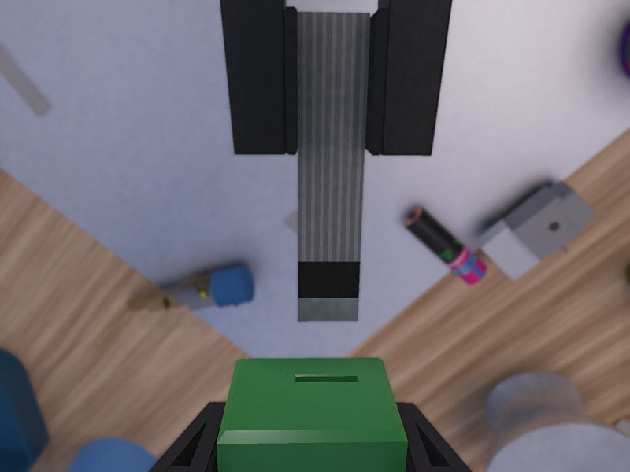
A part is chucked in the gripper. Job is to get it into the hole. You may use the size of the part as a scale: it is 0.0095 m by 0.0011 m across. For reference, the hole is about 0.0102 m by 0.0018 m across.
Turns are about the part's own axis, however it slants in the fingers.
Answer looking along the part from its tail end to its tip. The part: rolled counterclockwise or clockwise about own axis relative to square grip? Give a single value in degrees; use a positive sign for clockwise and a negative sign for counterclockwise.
0
